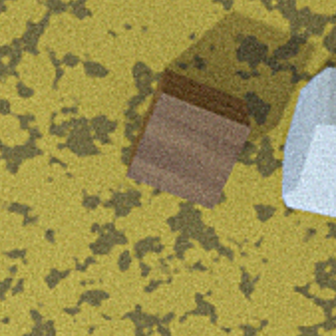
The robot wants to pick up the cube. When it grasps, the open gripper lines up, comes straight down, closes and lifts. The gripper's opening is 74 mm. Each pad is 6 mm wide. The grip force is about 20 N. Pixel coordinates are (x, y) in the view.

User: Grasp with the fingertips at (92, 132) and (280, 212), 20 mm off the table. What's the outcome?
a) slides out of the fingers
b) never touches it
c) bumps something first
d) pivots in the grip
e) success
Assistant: e
